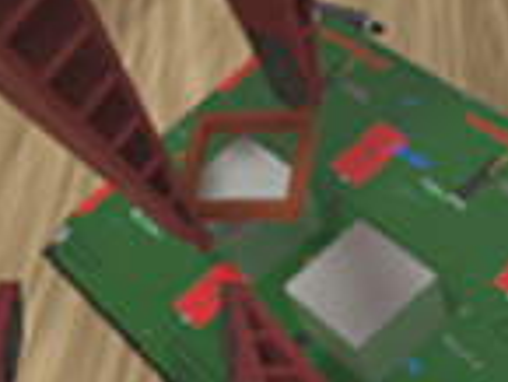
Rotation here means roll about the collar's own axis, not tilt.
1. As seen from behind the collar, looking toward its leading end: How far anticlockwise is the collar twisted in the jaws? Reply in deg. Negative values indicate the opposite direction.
+29
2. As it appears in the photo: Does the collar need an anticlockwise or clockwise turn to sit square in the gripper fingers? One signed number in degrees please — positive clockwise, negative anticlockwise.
+29
